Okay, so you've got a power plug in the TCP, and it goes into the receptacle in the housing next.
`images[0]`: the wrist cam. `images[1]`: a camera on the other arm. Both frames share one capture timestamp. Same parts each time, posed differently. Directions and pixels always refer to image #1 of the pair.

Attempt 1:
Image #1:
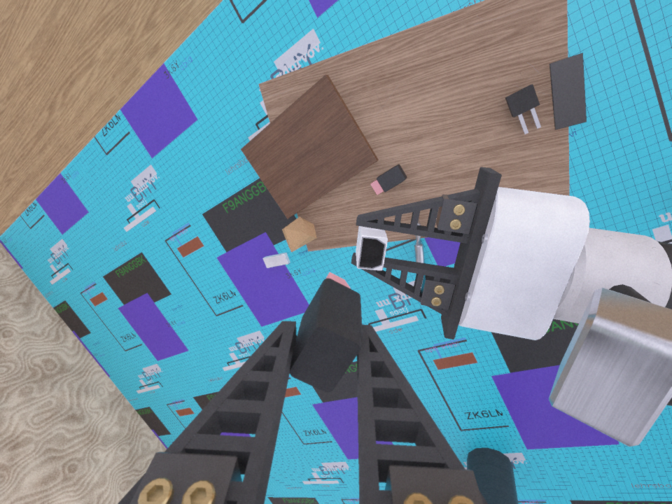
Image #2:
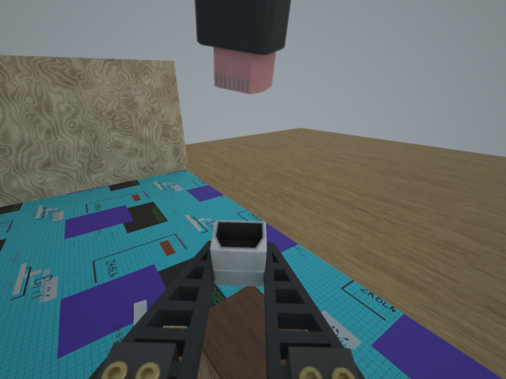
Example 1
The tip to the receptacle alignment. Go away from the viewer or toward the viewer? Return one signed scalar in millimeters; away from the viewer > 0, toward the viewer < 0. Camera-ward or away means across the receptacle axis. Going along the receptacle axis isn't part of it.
+2.9

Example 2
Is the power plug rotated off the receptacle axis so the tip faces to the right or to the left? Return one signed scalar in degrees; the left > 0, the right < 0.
-1
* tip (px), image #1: (332, 294)

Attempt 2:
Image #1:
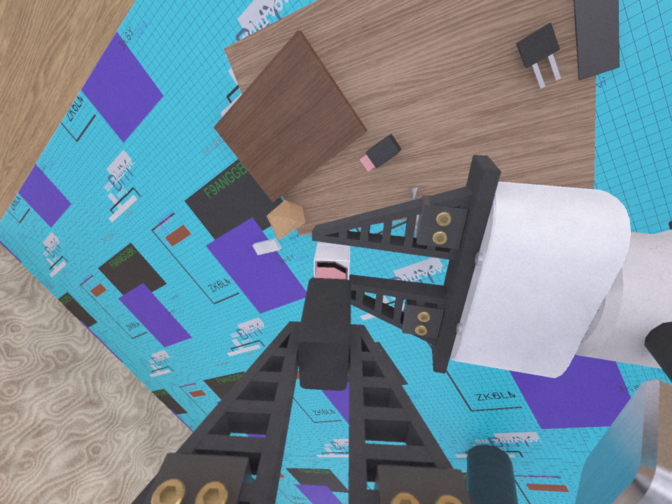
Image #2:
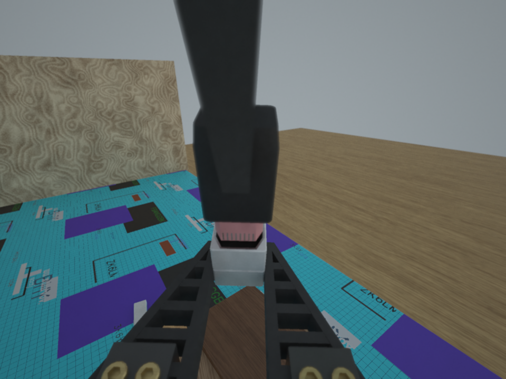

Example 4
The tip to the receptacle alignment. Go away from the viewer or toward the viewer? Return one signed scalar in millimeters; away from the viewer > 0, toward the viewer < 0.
0.0

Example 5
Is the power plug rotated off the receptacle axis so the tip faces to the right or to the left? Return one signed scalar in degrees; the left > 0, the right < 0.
0
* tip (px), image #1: (330, 284)

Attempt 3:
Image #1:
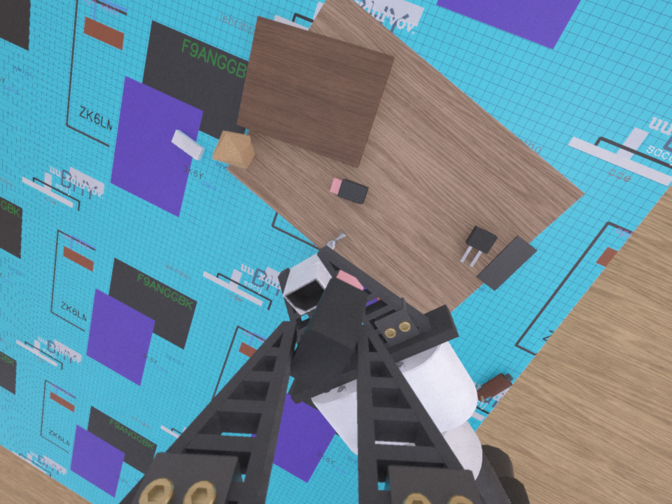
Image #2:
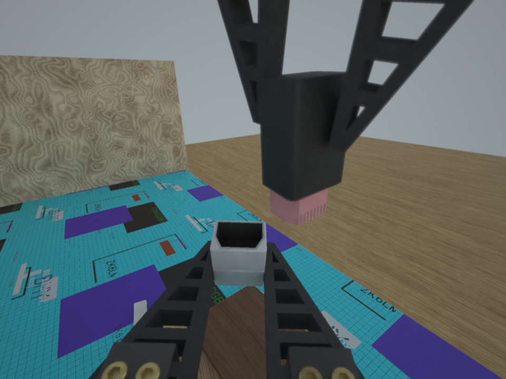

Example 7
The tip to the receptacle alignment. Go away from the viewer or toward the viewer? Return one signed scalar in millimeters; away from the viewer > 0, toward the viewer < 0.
+13.7

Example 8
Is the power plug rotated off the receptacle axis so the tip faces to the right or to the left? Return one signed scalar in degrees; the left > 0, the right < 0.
-10
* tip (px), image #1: (344, 292)

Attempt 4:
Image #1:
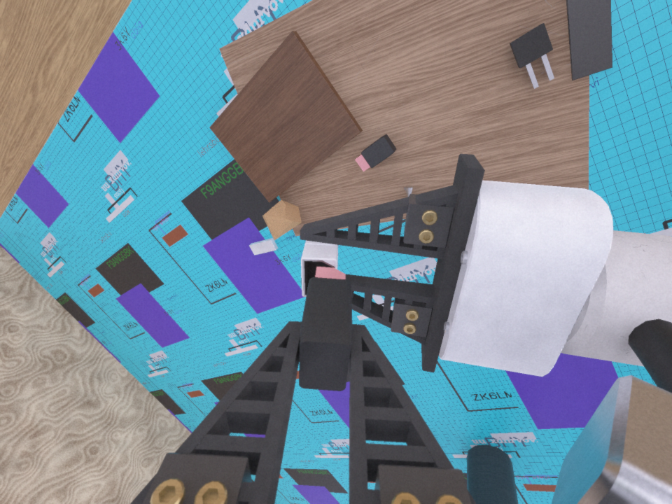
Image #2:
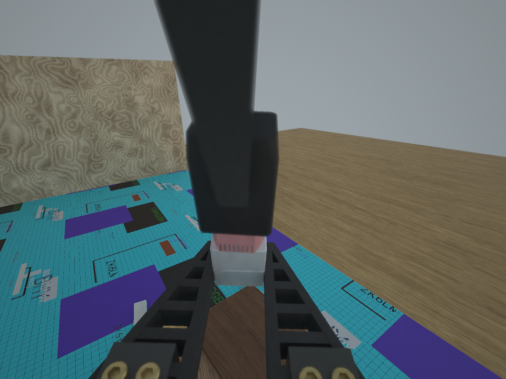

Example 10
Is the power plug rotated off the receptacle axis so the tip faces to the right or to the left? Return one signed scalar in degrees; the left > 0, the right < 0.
+1
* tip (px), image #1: (330, 284)

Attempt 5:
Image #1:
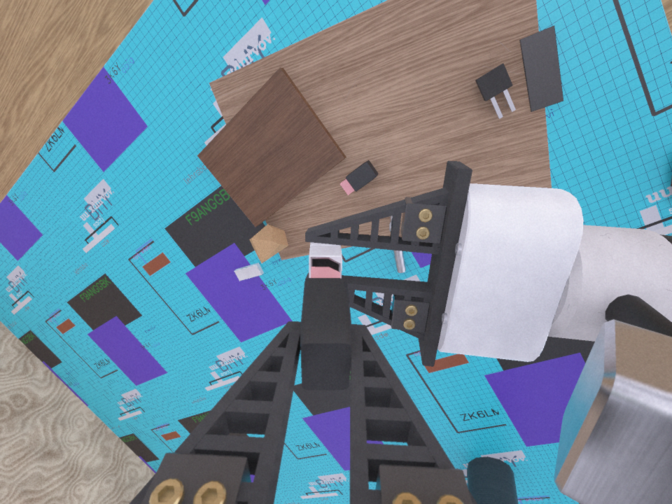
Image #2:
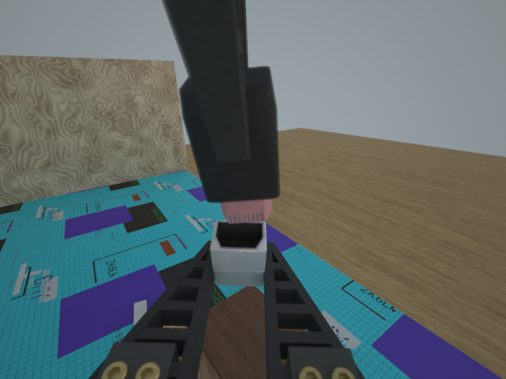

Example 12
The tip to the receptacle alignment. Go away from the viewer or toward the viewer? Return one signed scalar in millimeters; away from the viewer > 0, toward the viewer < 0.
+2.9

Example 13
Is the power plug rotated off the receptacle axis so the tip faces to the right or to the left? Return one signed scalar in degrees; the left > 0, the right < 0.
0
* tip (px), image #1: (325, 283)
